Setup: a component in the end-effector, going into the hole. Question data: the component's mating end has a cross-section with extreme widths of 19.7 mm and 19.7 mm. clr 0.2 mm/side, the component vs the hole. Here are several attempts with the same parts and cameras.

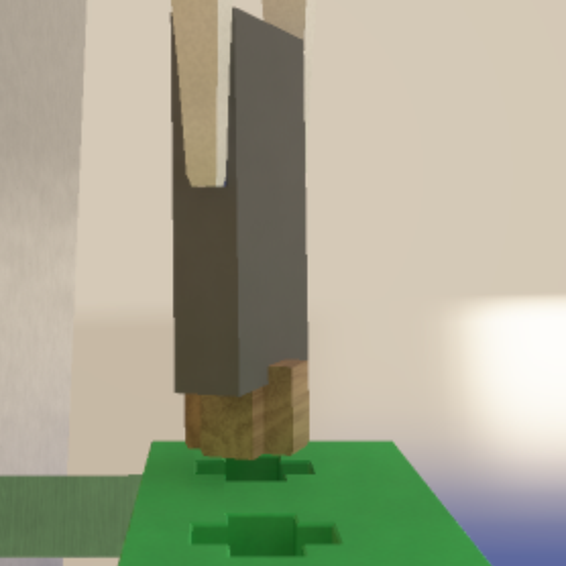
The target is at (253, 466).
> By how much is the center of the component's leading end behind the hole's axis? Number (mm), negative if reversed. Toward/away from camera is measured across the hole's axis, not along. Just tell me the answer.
-1.9

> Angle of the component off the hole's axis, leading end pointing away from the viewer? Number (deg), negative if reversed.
0

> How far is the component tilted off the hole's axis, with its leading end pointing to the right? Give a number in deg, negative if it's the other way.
1

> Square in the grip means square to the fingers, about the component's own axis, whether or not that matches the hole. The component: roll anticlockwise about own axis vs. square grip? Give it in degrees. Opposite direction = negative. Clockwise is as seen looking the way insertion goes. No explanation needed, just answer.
0

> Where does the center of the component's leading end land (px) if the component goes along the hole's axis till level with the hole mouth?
(247, 469)

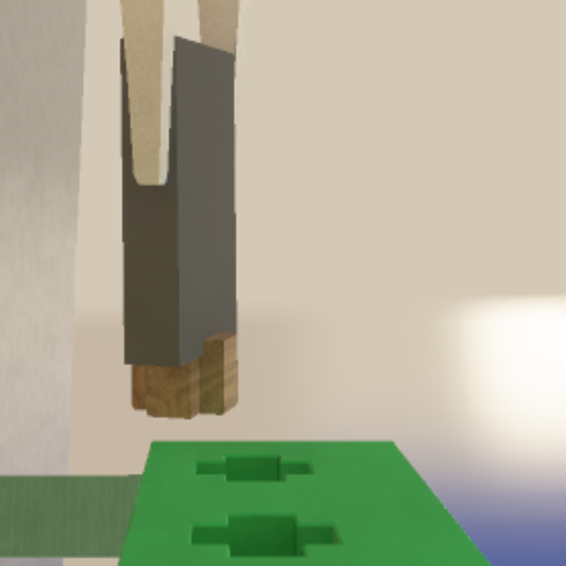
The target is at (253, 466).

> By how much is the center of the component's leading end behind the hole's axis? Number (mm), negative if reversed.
30.8

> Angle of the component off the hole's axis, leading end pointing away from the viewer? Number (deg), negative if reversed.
3

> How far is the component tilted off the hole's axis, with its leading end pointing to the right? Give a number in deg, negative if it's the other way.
1

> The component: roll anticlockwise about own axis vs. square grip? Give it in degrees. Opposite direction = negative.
0

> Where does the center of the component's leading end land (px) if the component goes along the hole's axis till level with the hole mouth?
(185, 432)
